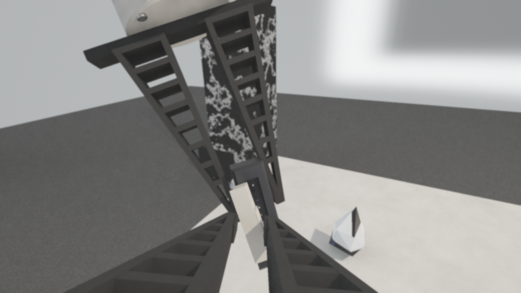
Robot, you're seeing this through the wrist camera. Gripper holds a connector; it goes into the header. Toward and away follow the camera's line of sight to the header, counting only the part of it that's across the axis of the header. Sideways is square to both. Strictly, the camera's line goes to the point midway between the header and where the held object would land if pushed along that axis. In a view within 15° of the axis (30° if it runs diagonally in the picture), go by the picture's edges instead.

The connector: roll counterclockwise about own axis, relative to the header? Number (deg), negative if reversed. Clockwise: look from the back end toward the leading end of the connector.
4

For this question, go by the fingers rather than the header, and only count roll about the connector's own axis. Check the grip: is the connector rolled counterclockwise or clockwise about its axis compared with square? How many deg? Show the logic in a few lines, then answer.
Across its leading end, its midline runs from (245, 216) to (257, 211)
Square in the fingers, that would run from (244, 213) to (257, 214)
So it's rolled about 25° counterclockwise
Answer: counterclockwise, 25°

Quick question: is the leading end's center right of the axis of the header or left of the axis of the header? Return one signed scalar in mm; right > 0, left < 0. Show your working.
Leading end at (251, 213), header at (259, 208)
Gap along the axis ≈ 2.6 mm
Pushed straight in, it lands at (250, 212)
Its miss has a component of 9.9 px left
Scale that way ≈ 1.93 px/mm
Offset = 9.9 / 1.93 = 5.1 mm
Answer: -5.1

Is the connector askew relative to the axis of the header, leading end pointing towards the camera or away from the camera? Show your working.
Leading end at (251, 213)
10 mm back along its center line: (250, 219)
If it were straight, that would be at (254, 220)
The difference has a component of 2.7 px towards the camera
At about 2.02 px/mm, that's 2.7 / 2.02 = 1.3 mm
Its back end leans asin(1.3 / 10) = 7° that way, so its leading end points away from the camera
Answer: away

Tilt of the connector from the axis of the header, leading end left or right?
right
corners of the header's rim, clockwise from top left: (244, 180), (258, 176), (274, 235), (261, 239)
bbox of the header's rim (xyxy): [244, 176, 274, 239]
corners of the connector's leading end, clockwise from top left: (234, 186), (246, 182), (268, 241), (255, 245)
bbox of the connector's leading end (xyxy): [234, 182, 268, 245]
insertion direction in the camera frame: [-0.17, -0.07, 0.98]
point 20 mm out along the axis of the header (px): (267, 222)
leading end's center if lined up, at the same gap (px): (260, 210)
